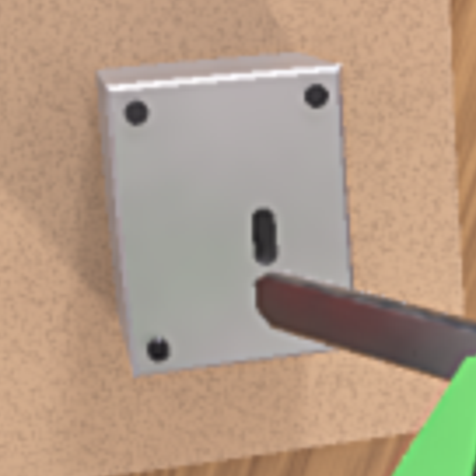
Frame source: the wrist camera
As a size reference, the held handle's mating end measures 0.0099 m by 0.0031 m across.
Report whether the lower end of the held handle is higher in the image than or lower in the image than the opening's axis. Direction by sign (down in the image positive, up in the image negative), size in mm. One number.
-1.4

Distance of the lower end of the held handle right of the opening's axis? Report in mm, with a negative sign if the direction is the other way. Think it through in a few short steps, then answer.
Leading end at x=260, y=295, opening at x=264, y=236
Gap along the axis ≈ 57.2 mm
Pushed straight in, it lands at x=216, y=234
Its miss has a component of 47.5 px left
Scale that way ≈ 5.0 px/mm
Offset = 47.5 / 5.0 = 9.5 mm
So: -9.5

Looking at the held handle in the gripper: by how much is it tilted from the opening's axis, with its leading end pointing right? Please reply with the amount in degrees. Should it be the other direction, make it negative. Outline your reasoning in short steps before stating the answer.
Leading end at x=260, y=295
30 mm back along its center line: x=386, y=330
If it were straight, that would be at x=292, y=339
The difference has a component of 99.9 px right
At about 6.87 px/mm, that's 99.9 / 6.87 = 14.5 mm
Its tail end leans asin(14.5 / 30) = 29° that way, so its leading end points left
So: -29

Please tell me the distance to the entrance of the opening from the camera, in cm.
29.4 cm

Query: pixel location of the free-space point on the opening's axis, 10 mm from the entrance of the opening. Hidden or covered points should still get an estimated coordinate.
x=272, y=245

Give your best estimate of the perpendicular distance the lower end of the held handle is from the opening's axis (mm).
9.6
